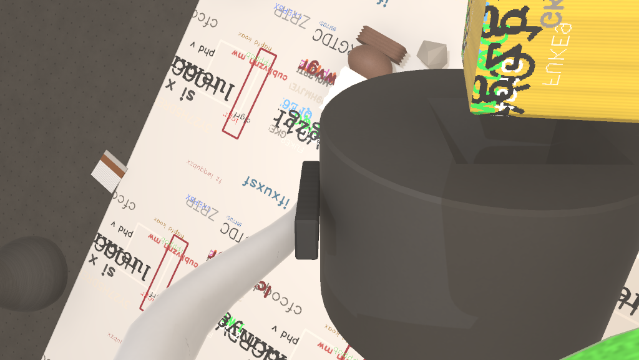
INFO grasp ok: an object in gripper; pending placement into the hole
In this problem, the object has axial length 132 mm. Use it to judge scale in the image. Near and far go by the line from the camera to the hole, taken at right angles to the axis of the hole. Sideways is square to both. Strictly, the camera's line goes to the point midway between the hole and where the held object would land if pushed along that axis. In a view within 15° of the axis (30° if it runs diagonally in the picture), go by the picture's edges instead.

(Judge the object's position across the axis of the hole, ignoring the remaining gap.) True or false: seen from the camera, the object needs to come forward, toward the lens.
True

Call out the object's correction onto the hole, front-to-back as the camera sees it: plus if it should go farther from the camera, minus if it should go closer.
-4.2 mm

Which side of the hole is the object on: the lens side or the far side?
the far side

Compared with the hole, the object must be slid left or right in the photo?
Left

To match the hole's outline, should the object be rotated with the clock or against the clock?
against

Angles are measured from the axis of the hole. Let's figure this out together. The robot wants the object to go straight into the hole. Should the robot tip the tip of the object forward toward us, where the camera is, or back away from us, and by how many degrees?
Forward toward us, 3 degrees.

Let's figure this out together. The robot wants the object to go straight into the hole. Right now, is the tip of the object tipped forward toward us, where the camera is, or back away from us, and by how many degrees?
Back away from us, 3 degrees.

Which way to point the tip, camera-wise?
Toward the camera.
